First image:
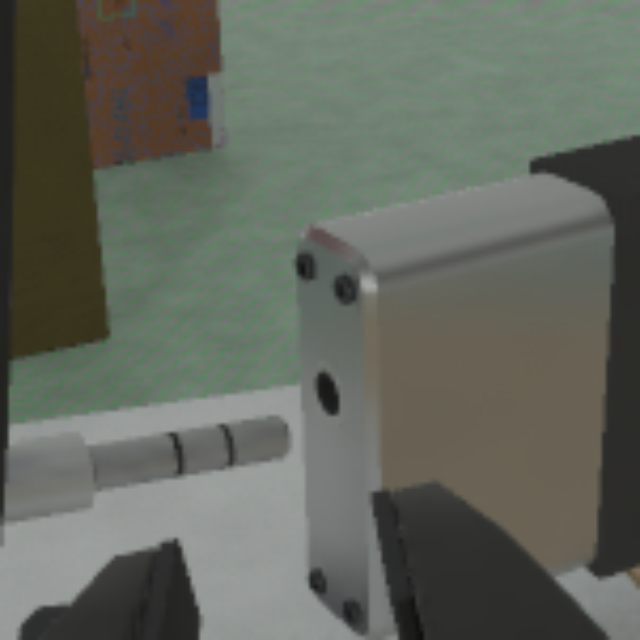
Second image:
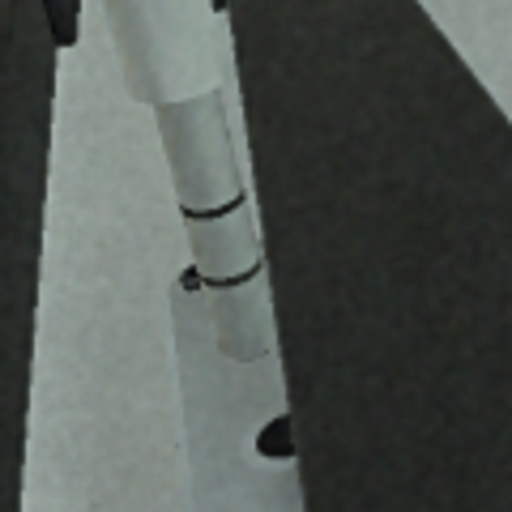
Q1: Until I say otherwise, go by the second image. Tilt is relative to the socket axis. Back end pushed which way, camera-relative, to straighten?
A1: Away from the camera.

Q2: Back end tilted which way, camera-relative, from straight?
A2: Toward the camera.

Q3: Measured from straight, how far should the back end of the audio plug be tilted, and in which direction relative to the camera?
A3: 4.2°, away from the camera

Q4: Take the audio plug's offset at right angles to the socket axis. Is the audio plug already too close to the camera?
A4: No

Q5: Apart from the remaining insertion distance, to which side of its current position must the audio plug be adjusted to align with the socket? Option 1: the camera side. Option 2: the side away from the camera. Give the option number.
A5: 1

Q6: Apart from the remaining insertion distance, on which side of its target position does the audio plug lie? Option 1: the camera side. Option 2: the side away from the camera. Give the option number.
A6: 2

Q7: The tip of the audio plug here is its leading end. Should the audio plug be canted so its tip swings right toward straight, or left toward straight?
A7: Right

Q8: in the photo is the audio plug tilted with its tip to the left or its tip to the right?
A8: left
